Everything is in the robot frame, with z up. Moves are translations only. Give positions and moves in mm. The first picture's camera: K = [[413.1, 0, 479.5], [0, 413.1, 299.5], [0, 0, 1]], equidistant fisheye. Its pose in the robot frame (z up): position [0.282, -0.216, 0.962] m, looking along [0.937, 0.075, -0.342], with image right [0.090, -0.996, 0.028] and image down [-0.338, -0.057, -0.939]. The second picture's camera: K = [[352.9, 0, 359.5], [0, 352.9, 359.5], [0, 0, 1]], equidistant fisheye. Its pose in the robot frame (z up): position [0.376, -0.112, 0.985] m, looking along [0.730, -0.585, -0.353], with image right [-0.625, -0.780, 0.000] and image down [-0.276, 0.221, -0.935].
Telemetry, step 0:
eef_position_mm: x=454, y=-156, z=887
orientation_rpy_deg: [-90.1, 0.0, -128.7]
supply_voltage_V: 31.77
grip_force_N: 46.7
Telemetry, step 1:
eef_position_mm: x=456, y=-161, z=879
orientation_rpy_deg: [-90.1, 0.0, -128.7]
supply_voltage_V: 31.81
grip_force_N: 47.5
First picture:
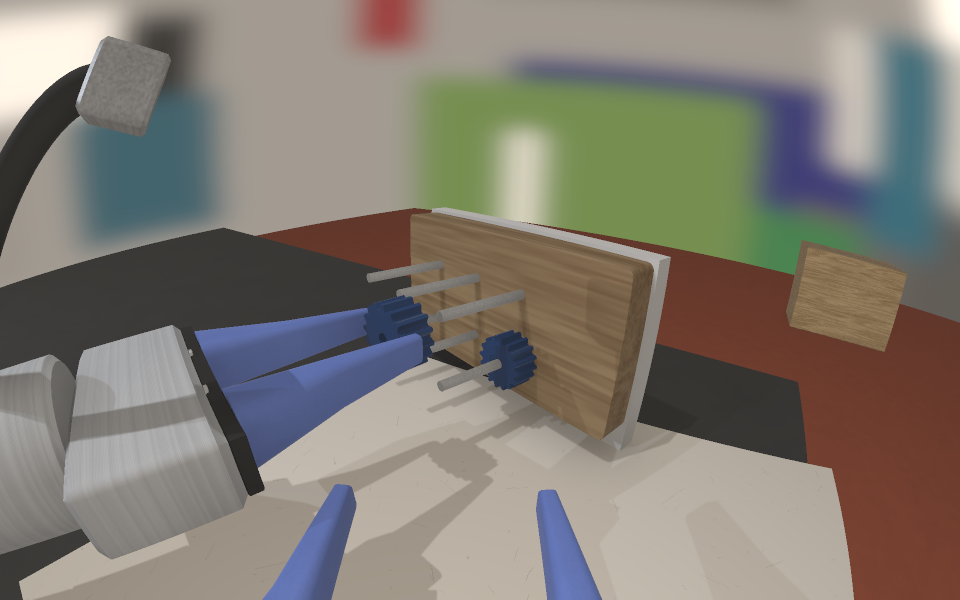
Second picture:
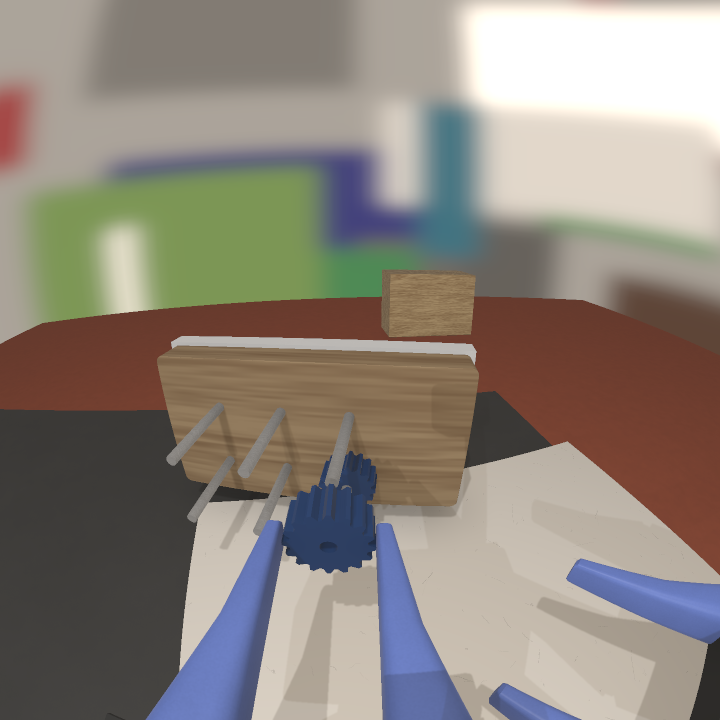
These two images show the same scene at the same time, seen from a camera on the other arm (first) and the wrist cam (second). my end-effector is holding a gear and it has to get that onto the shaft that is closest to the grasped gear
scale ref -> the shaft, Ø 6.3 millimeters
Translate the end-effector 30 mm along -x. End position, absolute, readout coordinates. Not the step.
x=426, y=-161, z=879
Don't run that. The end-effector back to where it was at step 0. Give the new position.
x=454, y=-156, z=887
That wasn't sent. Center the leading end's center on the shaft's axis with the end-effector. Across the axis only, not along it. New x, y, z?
x=458, y=-159, z=880
